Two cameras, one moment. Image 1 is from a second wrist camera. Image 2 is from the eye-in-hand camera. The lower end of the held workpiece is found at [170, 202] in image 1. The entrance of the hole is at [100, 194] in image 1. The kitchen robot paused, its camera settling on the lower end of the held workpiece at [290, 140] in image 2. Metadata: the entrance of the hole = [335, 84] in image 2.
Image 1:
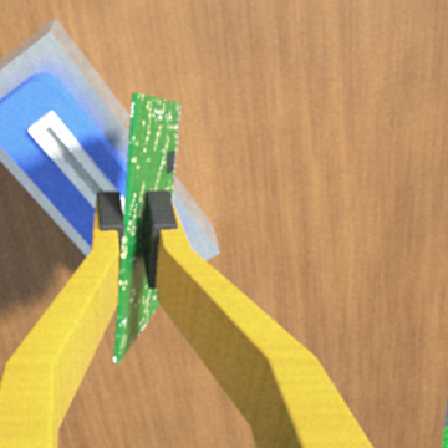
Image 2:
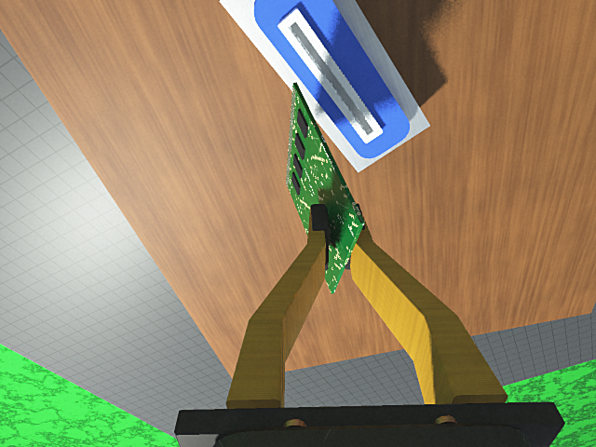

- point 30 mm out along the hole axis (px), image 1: [99, 233]
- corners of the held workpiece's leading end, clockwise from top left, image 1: [176, 106], [180, 107], [165, 293], [160, 292]
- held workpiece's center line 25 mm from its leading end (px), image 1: [157, 211]
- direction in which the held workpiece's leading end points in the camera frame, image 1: [0.31, -0.15, 0.94]
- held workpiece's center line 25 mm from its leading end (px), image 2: [308, 181]
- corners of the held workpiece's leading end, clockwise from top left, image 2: [292, 85], [296, 84], [288, 180], [285, 181]
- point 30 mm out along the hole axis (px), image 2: [344, 108]
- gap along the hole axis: 31 mm
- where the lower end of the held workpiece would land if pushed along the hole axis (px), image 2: [286, 111]
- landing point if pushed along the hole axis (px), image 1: [164, 164]
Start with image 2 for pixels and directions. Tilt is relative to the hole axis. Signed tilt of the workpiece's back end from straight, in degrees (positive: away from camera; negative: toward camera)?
+25°
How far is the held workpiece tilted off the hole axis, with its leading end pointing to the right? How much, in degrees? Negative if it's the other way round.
-10
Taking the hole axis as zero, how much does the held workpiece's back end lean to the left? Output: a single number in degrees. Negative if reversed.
-10
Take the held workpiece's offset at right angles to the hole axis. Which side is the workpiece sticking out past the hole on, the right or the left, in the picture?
left
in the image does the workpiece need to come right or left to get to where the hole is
right
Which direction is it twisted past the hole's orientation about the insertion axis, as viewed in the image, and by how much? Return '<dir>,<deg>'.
clockwise,37
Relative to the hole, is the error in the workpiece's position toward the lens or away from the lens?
Away from the lens
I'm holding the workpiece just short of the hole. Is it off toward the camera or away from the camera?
It's off away from the camera.
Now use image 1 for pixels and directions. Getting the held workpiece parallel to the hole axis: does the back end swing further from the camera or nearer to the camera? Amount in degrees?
23° further
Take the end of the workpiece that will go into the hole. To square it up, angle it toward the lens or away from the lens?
Toward the lens
